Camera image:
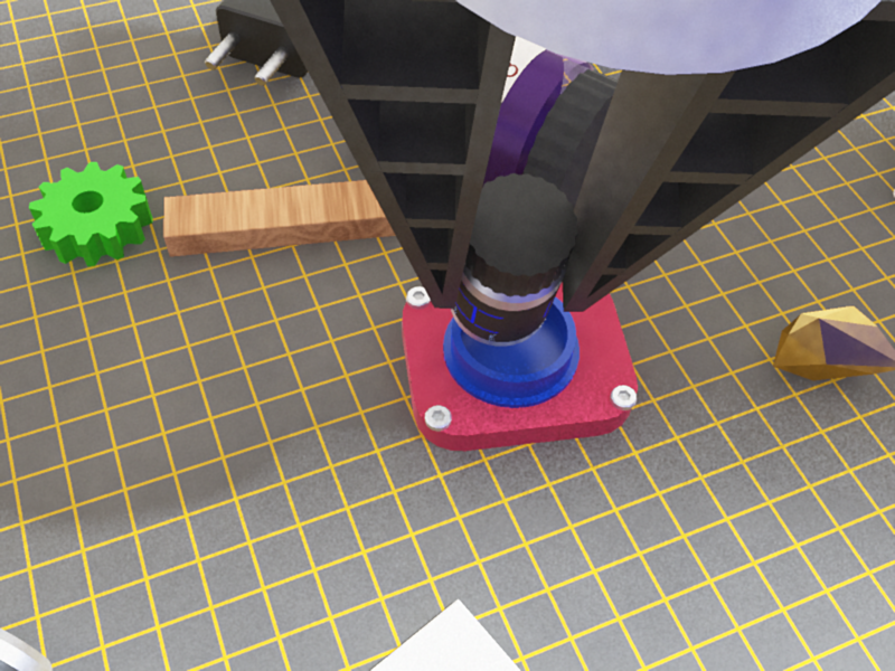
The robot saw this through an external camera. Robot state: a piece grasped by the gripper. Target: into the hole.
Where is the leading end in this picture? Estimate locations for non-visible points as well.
(498, 301)
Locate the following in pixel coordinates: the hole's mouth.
(513, 329)
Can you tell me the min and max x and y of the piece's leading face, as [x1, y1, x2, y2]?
[456, 263, 540, 341]
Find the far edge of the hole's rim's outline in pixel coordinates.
(519, 288)
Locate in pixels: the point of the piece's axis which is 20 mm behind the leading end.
(507, 271)
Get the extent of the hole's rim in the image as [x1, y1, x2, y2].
[460, 287, 567, 375]
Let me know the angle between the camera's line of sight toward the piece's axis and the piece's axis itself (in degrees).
22
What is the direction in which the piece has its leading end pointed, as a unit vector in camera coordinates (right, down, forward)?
[-0.06, 0.33, 0.94]
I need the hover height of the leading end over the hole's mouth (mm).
6.6
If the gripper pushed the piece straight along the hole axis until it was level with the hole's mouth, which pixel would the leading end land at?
(496, 316)
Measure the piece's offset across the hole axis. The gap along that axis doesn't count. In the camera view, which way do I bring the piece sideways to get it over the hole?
To the right
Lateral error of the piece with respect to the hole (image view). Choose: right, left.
Left
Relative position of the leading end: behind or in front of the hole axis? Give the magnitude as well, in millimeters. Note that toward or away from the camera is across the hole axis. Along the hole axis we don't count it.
3.6 mm behind
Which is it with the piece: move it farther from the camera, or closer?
Move it closer to the camera, 3.6 mm.
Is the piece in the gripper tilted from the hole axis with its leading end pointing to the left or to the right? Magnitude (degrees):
4 degrees left
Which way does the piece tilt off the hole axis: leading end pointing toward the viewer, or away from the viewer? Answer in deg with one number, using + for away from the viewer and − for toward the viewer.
16
